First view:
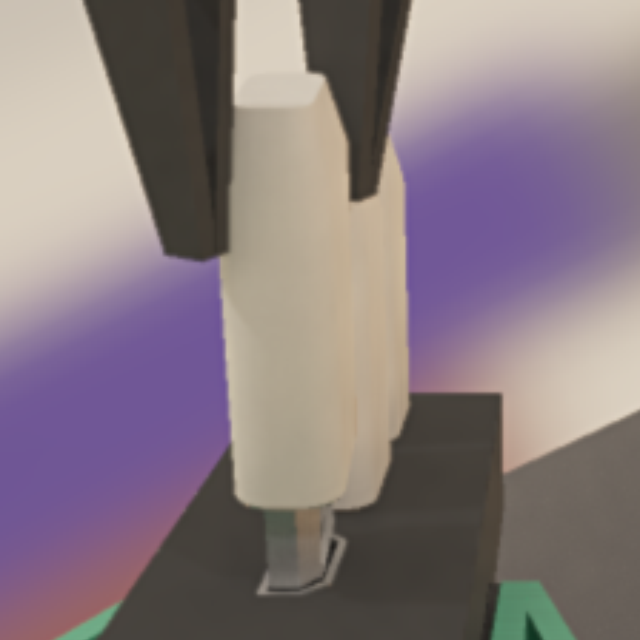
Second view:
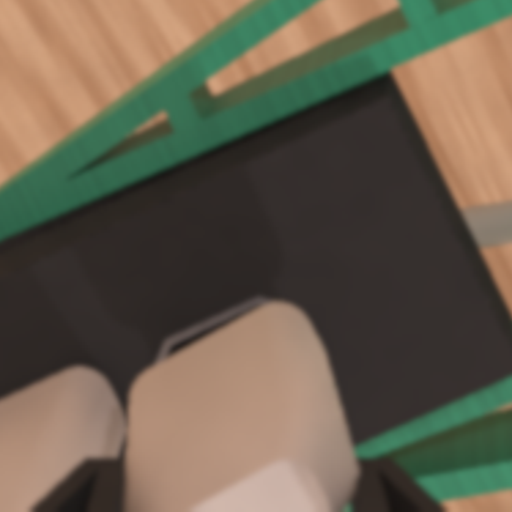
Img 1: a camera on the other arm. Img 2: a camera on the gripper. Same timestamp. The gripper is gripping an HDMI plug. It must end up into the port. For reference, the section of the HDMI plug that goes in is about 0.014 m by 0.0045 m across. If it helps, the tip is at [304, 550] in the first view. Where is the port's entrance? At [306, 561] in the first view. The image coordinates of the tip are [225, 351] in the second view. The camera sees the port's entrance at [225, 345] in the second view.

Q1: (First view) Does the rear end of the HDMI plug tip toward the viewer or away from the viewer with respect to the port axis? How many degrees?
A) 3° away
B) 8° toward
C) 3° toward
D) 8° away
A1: B
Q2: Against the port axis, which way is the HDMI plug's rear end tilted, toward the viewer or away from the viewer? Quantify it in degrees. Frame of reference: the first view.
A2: 8° toward
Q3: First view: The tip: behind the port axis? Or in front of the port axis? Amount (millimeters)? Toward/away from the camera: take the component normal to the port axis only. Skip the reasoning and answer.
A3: 0.1 mm behind
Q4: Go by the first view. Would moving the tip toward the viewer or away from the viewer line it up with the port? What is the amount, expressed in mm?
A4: 0.1 mm toward
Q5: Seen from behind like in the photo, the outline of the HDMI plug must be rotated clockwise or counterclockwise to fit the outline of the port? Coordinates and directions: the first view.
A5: clockwise
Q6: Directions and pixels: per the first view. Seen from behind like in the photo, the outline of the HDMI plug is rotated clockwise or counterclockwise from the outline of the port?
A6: counterclockwise
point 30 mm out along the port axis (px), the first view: [292, 247]
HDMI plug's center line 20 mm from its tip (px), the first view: [293, 354]
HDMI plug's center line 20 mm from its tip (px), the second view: [232, 420]
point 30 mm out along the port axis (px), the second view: [196, 480]
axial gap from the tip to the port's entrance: 1.0 mm
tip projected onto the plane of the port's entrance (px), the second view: [226, 347]
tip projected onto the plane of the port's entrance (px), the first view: [304, 561]
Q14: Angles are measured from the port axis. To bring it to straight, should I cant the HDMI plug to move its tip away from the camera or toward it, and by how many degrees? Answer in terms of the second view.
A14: Tip toward the camera, 6°
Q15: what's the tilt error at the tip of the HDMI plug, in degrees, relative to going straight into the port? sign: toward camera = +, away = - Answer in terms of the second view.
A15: -6°
